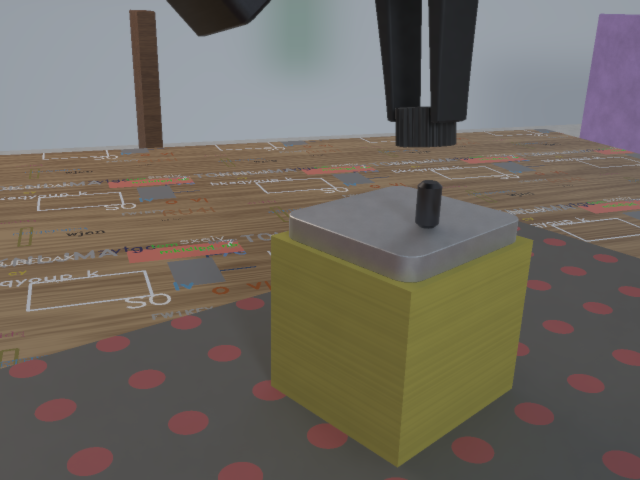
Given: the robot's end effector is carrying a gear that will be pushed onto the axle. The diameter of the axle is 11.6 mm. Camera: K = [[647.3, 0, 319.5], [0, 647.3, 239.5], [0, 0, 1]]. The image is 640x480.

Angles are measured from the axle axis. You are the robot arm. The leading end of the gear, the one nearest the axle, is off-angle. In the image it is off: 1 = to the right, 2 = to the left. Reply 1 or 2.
1

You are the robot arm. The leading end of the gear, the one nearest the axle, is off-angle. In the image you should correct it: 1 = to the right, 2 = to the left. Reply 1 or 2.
2

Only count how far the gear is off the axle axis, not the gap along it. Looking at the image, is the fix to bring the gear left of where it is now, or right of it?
The fix is to bring it right.

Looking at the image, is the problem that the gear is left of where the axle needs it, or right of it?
It's left of it.

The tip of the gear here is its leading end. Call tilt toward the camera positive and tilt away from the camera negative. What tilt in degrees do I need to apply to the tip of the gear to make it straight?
-6.5°

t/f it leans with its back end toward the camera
false
